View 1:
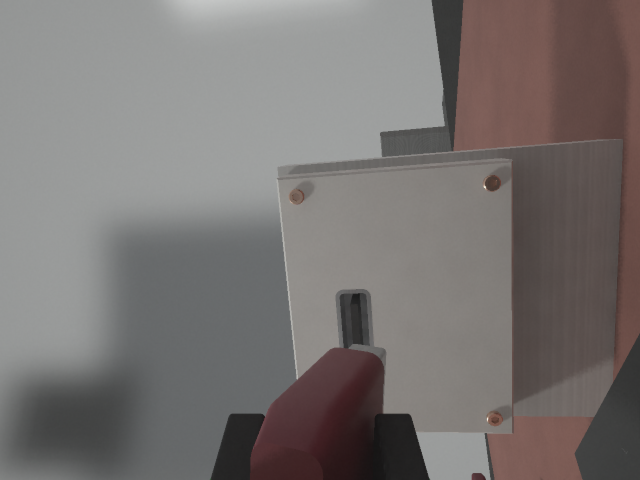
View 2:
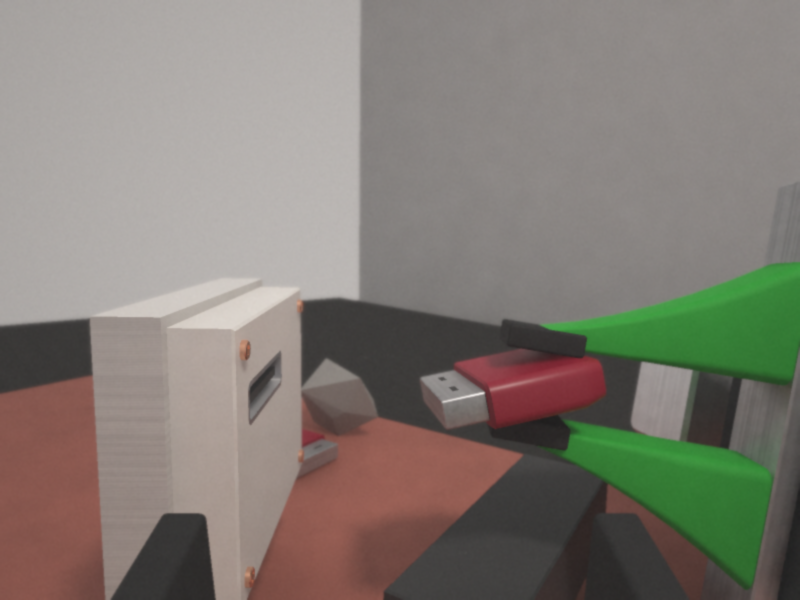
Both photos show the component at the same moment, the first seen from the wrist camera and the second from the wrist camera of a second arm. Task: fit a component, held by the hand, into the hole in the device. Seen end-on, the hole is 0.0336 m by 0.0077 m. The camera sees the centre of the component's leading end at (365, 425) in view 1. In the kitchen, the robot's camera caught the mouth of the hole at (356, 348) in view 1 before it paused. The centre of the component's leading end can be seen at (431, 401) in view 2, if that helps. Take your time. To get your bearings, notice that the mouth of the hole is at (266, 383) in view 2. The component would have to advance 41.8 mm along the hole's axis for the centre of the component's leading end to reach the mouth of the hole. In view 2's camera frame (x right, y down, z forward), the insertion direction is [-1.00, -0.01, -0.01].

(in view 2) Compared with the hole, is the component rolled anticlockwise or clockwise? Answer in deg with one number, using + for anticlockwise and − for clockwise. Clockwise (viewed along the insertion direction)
-5
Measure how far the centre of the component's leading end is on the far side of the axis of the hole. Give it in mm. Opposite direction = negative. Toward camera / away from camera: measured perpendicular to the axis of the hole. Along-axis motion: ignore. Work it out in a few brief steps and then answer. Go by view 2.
View 2: leading end at (431, 401), hole at (266, 383)
View 1: leading end at (365, 425), hole at (356, 348)
Let g be the gap along the axis, d the offset away from view 2's camera, and s the offset downward in view 2
s ≈ 3.8 mm
In view 2 it looks 41.6 mm out along the axis: 0.98 g + 0.22 d = 41.6
In view 1 it looks 14.6 mm out along the axis: 0.43 g - 0.9 d + 0.07 s = 14.6
Solving: g = 41.6 mm, d = 3.9 mm
So: 3.9
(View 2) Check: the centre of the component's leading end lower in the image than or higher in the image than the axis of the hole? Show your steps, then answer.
Leading end at (431, 401), hole at (266, 383)
Gap along the axis ≈ 41.8 mm
Pushed straight in, it lands at (269, 399)
Its miss has a component of 15.3 px toward the bottom of the picture
Scale that way ≈ 3.98 px/mm
Offset = 15.3 / 3.98 = 3.8 mm
So: lower
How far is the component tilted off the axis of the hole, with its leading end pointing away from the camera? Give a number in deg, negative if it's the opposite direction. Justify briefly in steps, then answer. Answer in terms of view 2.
If it were straight, the component would be seen about 94° from end-on
It's seen about 97° from end-on
Its back end leans 97 - 94 = 3° further from the camera, so its leading end points nearer to the camera
So: -3
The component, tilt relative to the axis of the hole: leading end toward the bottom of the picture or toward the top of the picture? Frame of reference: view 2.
down
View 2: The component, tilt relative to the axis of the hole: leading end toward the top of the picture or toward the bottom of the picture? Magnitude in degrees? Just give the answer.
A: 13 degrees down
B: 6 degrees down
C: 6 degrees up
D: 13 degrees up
A
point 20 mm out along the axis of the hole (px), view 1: (351, 383)
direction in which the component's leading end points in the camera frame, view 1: [0.34, -0.08, 0.94]
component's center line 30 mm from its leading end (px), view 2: (541, 376)
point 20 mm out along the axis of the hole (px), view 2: (346, 384)
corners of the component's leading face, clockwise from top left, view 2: (419, 377), (441, 400), (447, 431), (423, 401)
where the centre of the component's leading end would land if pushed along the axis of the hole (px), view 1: (372, 339)
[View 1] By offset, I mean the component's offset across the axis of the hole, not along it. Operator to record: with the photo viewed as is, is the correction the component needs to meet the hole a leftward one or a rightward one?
Leftward
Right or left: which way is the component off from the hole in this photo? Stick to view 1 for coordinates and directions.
It's off to the right.
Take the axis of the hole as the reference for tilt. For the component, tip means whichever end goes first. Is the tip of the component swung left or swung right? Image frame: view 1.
It's swung right.
